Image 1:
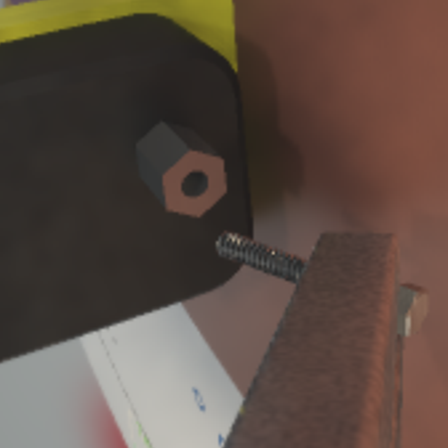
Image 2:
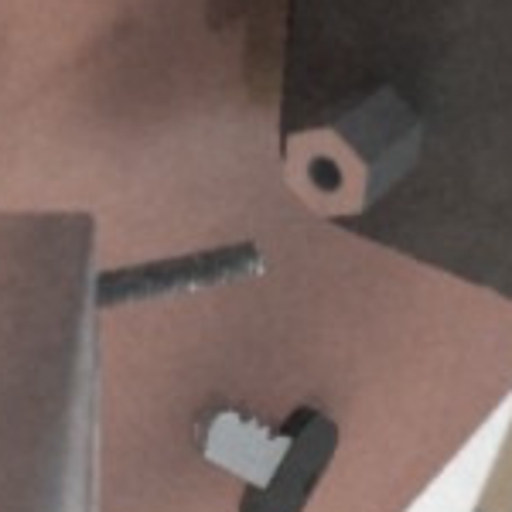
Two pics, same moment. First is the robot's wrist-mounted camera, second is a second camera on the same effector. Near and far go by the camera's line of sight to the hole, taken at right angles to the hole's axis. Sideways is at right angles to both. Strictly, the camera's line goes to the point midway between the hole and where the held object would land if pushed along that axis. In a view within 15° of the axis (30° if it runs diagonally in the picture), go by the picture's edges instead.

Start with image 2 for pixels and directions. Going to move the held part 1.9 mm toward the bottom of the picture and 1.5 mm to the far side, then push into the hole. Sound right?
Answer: No. That move goes the wrong way. Swing the held part's rear end 23.8 degrees toward the bottom of the picture and 15.2 degrees to the near side, pivoting on its tip. Shift the held part 1.9 mm toward the top of the picture and 1.5 mm to the far side. Then push it straight in.
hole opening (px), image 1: (195, 184)
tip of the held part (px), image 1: (224, 243)
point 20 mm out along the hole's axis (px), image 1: (266, 259)
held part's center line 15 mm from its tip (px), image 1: (341, 286)
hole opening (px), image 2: (324, 173)
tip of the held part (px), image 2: (255, 258)
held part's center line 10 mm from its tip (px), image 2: (138, 282)
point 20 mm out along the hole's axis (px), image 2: (187, 281)
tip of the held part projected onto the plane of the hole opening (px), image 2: (348, 182)
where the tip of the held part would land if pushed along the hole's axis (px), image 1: (177, 190)
